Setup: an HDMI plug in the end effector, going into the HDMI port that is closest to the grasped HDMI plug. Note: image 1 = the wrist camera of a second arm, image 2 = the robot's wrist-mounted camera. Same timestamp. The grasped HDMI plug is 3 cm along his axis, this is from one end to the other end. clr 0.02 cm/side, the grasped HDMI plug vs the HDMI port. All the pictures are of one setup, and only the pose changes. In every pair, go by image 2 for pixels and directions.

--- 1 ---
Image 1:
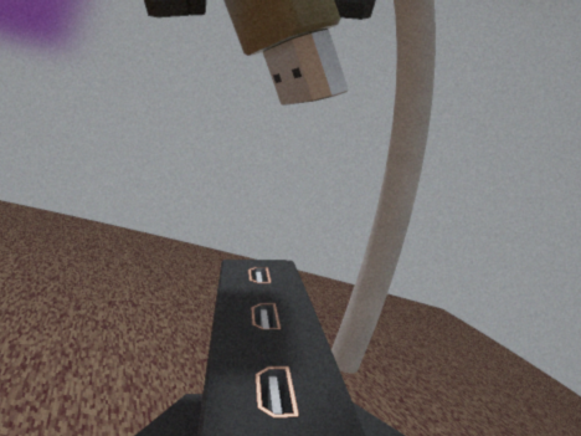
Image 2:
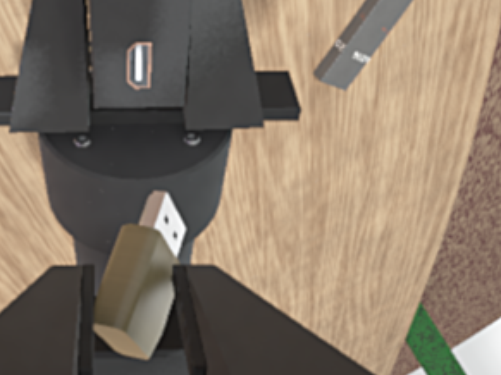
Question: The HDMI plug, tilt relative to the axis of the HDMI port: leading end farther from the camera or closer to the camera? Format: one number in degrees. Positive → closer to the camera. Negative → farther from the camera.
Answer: 6
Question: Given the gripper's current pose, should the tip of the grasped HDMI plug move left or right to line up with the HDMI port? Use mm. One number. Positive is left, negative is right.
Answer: 4.1
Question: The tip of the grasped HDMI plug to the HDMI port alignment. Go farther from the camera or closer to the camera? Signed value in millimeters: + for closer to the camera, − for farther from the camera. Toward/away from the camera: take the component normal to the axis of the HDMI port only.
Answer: -1.2
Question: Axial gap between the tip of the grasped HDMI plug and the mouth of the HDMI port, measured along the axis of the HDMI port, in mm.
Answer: 45.6 mm

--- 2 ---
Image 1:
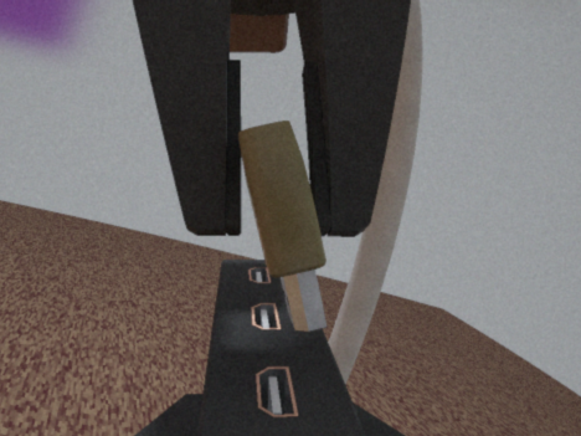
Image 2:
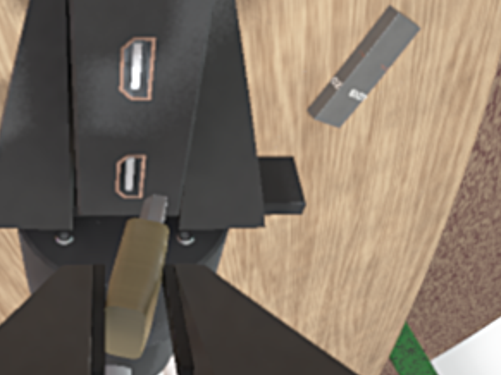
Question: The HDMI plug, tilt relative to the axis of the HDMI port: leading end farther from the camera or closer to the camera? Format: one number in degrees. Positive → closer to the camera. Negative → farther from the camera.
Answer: -10
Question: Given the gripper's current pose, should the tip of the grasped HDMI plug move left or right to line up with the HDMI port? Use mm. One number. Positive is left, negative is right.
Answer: 4.7
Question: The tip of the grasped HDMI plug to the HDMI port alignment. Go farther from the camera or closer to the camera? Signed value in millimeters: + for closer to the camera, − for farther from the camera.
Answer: -1.3
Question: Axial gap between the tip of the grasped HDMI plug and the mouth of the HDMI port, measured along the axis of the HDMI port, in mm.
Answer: 11.9 mm

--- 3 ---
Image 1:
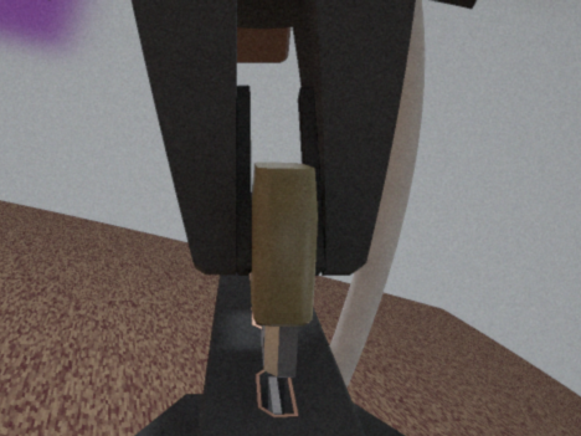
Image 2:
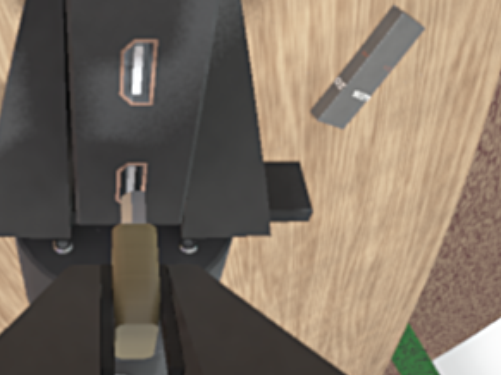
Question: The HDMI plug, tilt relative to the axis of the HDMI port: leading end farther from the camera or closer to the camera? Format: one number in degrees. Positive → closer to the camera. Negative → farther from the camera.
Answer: 0
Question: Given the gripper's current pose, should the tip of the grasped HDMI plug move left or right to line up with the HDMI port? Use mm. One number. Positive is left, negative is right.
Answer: 0.0
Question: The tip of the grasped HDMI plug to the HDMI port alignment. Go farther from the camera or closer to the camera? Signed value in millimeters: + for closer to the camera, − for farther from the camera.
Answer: 0.0
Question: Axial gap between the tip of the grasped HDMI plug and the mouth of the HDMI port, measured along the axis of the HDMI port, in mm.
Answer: 6.4 mm

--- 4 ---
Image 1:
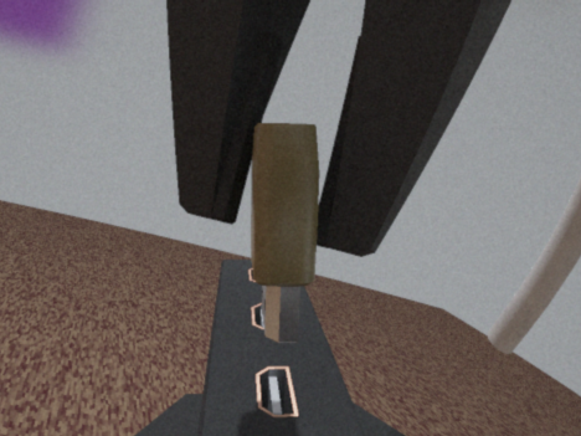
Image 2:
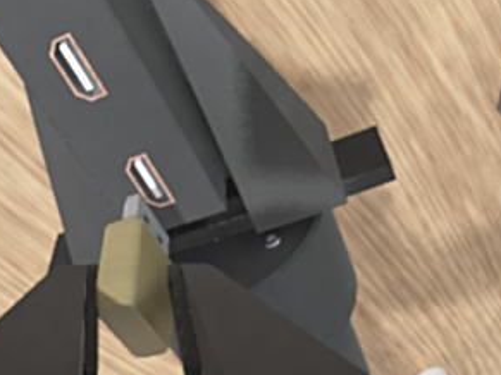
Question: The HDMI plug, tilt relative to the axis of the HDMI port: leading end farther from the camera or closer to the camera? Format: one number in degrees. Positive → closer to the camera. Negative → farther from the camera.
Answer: 0
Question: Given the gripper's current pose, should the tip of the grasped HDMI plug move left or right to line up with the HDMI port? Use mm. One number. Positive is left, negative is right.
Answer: 0.0
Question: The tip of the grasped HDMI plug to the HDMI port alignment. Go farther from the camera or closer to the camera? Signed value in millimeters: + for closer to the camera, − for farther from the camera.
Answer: -0.1
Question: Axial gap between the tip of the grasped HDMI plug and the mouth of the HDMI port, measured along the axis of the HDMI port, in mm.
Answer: 11.9 mm
